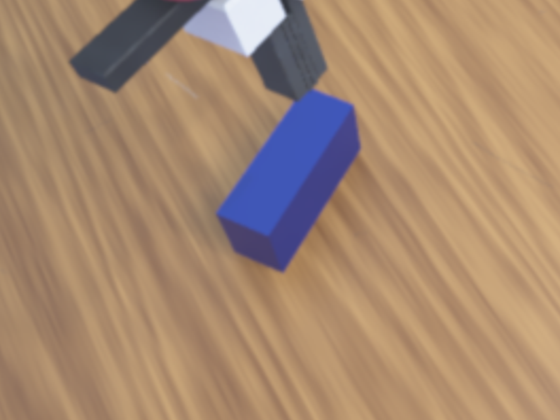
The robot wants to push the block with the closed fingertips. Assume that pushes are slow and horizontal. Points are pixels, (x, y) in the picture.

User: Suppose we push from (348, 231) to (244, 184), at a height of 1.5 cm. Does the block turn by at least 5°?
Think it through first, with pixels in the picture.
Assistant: In the picture, it goes mostly left.
The center of mass is at (294, 178).
The push's line passes below the center of mass.
Pushing left, below the center of mass, turns it clockwise.
Answer: Yes
